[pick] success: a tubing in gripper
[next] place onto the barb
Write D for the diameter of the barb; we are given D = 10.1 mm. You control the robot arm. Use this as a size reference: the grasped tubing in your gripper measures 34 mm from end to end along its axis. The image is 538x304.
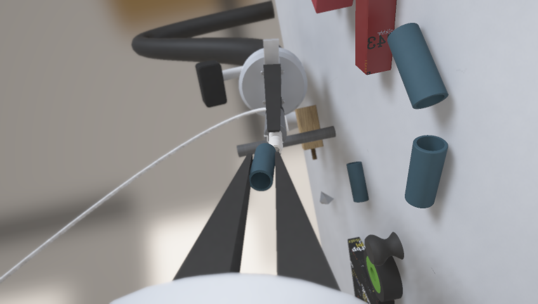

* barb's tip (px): [275, 150]
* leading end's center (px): [265, 152]
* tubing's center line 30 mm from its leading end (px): [261, 177]
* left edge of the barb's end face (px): [270, 150]
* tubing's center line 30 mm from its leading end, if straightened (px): [264, 174]
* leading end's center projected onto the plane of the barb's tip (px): [266, 145]
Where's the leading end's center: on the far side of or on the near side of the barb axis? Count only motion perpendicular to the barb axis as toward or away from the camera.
near side
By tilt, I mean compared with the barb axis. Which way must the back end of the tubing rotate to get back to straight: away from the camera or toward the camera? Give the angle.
Toward the camera, 3°
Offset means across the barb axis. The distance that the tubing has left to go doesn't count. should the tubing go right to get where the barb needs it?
yes
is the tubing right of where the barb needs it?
no
